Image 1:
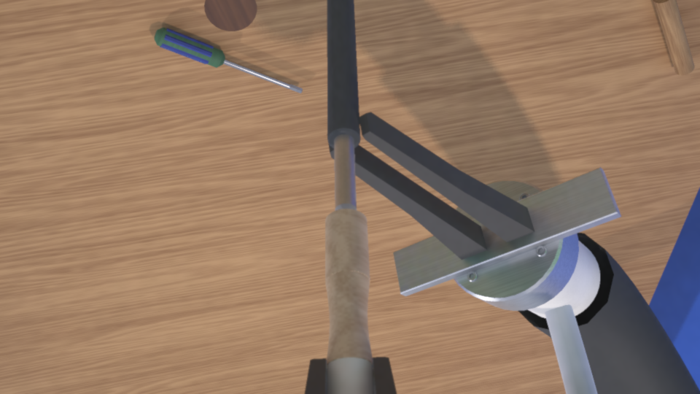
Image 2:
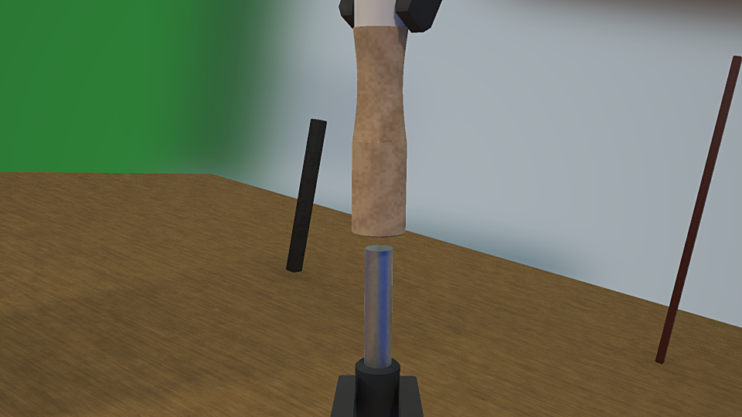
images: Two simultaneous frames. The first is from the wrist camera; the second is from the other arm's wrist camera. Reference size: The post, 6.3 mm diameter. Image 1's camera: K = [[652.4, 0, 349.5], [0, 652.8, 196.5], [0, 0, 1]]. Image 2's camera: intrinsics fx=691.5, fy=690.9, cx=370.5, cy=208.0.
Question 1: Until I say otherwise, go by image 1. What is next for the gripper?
It's lined up and straight, so guide it straight on.
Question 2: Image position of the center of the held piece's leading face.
(346, 220)
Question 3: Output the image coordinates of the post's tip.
(345, 210)
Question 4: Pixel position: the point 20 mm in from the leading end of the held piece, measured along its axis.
(347, 281)
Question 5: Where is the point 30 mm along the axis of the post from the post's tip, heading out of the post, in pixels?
(348, 301)
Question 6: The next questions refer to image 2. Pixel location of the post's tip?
(378, 248)
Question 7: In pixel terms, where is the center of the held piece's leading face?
(378, 232)
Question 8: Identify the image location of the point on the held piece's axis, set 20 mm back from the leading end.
(379, 142)
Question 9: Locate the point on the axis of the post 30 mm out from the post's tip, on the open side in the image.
(380, 113)
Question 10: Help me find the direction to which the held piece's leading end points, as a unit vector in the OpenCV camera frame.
[-0.01, 0.99, 0.17]
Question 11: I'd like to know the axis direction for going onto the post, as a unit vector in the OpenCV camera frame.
[-0.01, 0.99, 0.17]
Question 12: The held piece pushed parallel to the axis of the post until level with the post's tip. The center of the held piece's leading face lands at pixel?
(378, 248)
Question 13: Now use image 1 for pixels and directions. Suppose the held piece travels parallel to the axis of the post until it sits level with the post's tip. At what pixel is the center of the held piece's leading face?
(345, 210)
